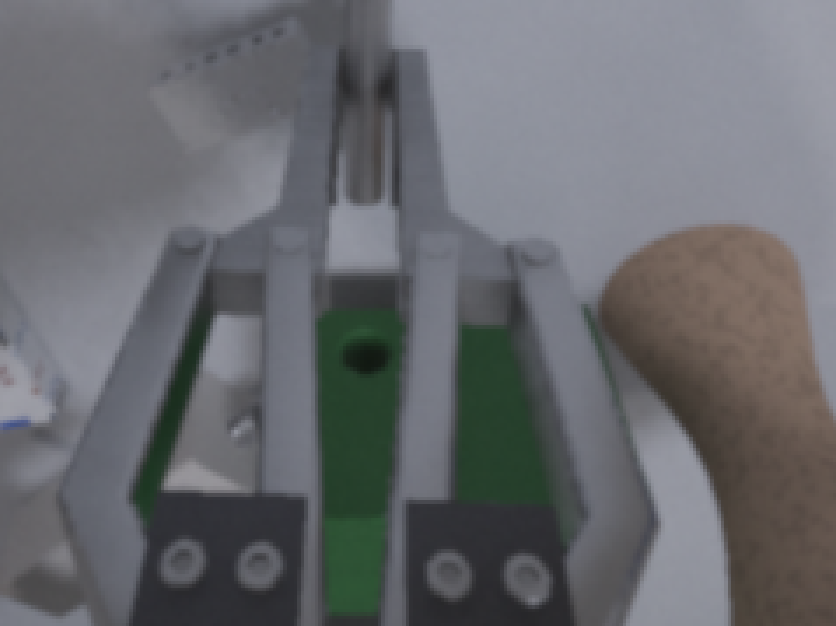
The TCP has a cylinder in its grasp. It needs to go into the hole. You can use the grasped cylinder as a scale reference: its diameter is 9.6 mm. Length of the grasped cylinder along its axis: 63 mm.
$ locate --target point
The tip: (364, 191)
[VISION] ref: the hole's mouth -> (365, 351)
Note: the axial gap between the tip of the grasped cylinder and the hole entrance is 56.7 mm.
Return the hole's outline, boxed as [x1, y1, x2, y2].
[341, 331, 389, 372]

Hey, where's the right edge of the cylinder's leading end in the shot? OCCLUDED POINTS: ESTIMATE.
(385, 192)

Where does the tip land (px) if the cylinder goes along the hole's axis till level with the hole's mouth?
(359, 356)

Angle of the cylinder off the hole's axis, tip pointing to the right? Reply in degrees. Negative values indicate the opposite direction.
0

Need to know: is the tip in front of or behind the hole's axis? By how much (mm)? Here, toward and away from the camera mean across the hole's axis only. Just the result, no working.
in front, 1.4 mm

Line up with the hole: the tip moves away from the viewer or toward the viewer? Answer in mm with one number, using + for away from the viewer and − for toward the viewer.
1.4

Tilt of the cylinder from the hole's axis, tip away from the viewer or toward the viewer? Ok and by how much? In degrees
0°

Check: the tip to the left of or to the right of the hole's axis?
left

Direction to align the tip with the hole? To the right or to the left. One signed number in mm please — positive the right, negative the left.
1.5
